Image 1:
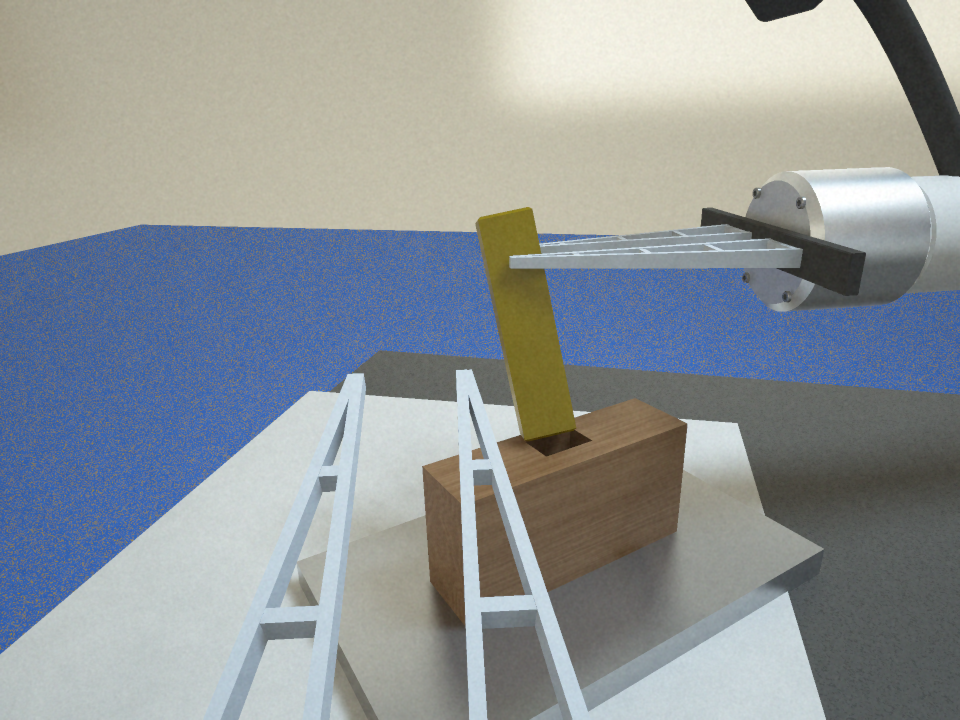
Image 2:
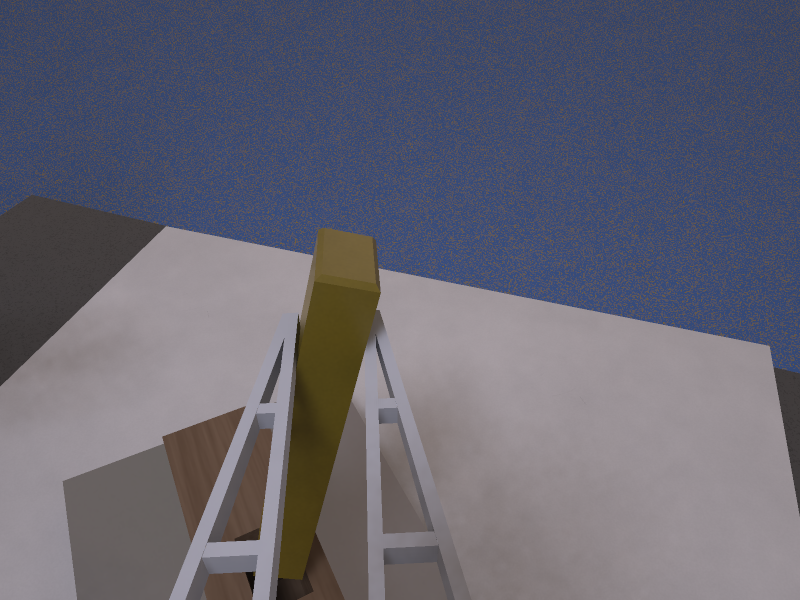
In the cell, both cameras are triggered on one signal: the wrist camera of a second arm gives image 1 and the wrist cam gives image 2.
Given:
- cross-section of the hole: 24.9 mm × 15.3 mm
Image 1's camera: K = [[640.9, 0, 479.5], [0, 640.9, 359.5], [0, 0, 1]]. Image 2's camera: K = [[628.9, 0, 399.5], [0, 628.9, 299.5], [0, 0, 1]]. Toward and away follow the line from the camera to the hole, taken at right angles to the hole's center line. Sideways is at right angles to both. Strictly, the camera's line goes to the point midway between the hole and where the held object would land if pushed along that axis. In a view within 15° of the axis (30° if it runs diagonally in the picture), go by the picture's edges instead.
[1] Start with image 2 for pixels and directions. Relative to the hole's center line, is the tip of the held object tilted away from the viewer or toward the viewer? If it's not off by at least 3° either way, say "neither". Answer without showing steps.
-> Toward
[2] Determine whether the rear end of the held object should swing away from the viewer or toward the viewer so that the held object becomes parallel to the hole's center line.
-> Toward
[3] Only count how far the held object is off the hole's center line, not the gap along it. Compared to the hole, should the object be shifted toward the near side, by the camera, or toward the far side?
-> Toward the near side, 3.3 mm.
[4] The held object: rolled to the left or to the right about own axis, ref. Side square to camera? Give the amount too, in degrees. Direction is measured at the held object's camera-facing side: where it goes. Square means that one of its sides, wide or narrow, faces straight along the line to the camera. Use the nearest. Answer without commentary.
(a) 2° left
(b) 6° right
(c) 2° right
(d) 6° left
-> b
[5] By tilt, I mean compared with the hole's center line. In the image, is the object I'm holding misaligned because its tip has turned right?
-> No
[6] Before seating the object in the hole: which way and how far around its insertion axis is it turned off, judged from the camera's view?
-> clockwise 24°
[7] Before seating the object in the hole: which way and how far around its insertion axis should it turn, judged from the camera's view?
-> counterclockwise 24°
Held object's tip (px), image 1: (548, 433)
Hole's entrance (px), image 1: (558, 441)
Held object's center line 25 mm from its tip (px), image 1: (536, 378)
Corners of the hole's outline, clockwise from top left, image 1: (525, 442), (570, 427), (592, 440), (546, 456)
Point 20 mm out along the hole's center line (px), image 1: (559, 399)
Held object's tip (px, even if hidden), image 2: (280, 544)
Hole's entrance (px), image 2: (272, 564)
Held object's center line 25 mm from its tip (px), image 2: (294, 484)
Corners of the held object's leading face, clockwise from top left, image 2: (265, 512), (301, 516), (297, 578), (257, 574)
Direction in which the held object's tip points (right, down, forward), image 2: [-0.24, 0.83, 0.51]
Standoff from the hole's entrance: 3.1 mm
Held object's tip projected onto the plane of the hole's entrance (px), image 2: (282, 549)
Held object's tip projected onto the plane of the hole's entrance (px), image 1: (548, 439)
